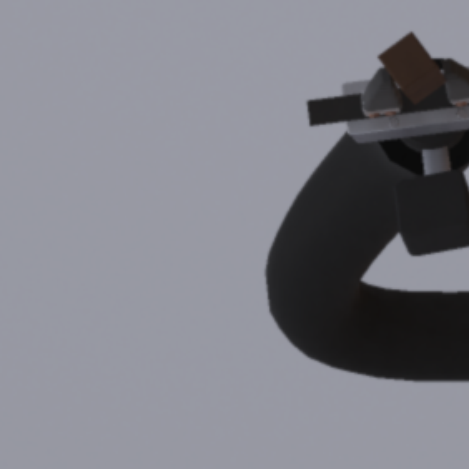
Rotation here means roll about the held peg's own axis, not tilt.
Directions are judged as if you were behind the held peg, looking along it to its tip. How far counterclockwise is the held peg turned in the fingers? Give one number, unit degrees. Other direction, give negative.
-28

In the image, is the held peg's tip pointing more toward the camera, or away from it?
toward

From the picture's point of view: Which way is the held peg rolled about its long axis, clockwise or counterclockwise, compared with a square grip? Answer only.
counterclockwise

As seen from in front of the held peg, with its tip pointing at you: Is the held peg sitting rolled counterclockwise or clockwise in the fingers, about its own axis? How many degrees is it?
28 degrees counterclockwise
